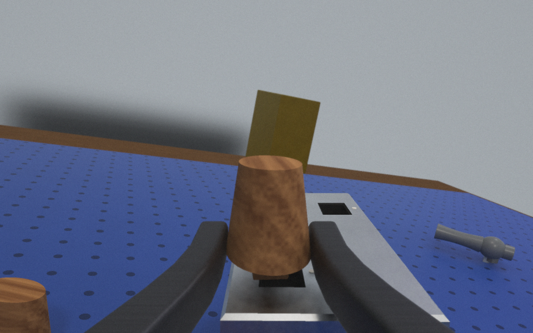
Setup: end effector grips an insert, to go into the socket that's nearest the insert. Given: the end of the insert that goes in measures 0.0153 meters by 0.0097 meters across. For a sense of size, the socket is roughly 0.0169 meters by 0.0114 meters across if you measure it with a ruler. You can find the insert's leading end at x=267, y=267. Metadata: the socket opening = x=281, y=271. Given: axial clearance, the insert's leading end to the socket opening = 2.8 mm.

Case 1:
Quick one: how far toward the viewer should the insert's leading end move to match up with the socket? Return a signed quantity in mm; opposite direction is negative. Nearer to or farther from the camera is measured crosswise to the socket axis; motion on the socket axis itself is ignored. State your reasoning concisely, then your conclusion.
Leading end at x=267, y=267, socket at x=281, y=271
Gap along the axis ≈ 2.8 mm
Pushed straight in, it lands at x=267, y=276
Its miss has a component of 5.1 px toward the viewer
Scale that way ≈ 1.56 px/mm
Offset = 5.1 / 1.56 = 3.3 mm
So: -3.3
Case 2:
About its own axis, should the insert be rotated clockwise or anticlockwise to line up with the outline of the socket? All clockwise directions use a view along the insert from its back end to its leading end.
clockwise
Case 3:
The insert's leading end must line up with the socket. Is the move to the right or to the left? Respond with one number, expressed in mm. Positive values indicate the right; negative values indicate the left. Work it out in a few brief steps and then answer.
Leading end at x=267, y=267, socket at x=281, y=271
Gap along the axis ≈ 2.8 mm
Pushed straight in, it lands at x=267, y=276
Its miss has a component of 13.6 px to the left
Scale that way ≈ 3.39 px/mm
Offset = 13.6 / 3.39 = 4.0 mm
So: 4.0
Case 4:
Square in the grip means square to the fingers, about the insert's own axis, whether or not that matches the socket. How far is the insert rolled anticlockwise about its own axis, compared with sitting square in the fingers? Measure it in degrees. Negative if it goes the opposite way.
7
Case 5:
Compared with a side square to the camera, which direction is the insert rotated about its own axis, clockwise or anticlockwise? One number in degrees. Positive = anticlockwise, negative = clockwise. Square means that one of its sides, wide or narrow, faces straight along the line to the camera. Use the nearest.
7
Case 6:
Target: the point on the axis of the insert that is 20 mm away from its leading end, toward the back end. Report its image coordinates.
x=269, y=201
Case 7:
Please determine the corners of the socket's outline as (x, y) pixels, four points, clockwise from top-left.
x=262, y=259, x=297, y=260, x=302, y=285, x=261, y=285
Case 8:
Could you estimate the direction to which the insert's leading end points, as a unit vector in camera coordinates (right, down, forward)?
[-0.02, 0.98, 0.18]
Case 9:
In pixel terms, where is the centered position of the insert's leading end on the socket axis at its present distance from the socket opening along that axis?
x=281, y=263
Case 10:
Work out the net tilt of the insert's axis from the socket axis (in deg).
1
